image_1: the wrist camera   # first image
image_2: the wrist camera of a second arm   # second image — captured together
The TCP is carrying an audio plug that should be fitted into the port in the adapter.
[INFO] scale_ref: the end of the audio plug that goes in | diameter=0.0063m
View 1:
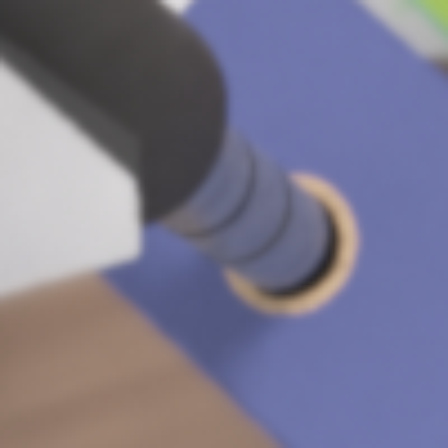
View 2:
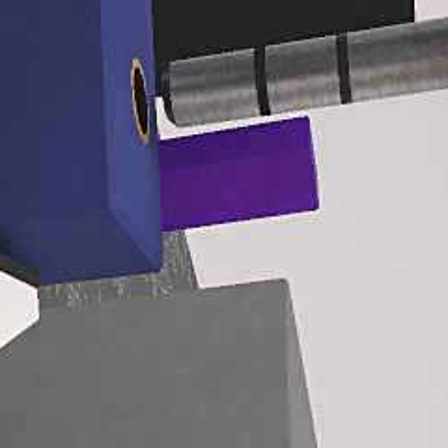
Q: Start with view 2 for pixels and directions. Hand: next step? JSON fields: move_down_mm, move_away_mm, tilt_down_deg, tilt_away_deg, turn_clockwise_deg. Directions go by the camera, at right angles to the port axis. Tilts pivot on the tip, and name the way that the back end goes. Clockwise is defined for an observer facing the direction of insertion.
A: {"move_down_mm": 0.0, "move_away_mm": 0.0, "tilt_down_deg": 0, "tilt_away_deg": 0, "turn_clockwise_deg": 0}
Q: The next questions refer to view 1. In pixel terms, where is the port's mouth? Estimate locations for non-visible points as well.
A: (288, 245)
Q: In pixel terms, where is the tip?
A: (277, 236)
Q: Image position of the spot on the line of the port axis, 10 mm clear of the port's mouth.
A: (243, 211)
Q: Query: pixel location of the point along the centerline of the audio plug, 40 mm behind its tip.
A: (50, 66)
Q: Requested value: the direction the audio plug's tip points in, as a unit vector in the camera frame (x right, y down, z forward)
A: [0.31, -0.01, 0.95]
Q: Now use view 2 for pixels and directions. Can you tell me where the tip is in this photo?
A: (166, 96)
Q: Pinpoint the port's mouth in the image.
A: (140, 100)
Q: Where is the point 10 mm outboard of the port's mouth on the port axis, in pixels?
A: (242, 85)
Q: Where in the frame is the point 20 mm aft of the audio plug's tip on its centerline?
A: (377, 63)
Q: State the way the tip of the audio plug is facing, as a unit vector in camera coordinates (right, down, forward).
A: [-0.95, 0.07, 0.30]
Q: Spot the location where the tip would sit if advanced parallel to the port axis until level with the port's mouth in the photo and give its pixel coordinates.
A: (140, 100)
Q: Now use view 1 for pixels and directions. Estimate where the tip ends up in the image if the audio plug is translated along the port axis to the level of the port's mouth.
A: (288, 245)
